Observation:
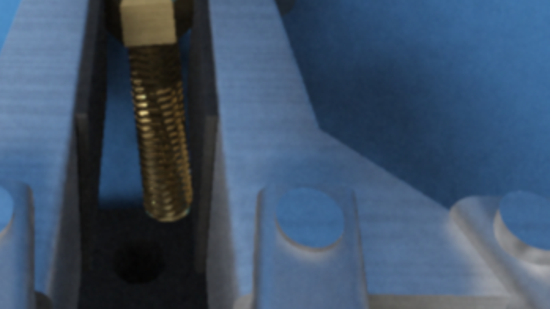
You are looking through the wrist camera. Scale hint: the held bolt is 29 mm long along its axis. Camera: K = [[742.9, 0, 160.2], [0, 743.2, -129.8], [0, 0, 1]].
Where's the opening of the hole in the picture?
[139, 260]
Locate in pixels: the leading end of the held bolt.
[168, 204]
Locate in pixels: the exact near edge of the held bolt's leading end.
[169, 222]
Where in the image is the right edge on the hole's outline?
[166, 259]
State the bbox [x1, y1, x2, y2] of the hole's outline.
[112, 237, 166, 284]
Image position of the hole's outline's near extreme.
[139, 284]
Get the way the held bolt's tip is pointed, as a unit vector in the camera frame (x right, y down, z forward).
[0.08, 0.96, 0.27]
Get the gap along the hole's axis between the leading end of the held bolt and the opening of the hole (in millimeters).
8 mm
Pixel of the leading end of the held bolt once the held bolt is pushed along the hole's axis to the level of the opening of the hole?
[169, 251]
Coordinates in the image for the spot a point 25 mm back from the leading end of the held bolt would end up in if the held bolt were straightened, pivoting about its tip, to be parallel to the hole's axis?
[163, 28]
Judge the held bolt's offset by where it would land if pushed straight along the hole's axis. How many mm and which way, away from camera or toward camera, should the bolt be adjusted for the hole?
1 mm toward the camera.
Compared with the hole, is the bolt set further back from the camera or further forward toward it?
Further back
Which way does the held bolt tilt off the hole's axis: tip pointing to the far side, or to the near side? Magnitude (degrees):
near side, 7°
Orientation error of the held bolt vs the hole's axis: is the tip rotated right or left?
right
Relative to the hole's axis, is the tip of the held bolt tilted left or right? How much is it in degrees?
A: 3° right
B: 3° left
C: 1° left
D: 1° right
A
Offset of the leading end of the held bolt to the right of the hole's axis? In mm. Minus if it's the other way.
4
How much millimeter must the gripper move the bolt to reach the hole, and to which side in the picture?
4 mm to the left
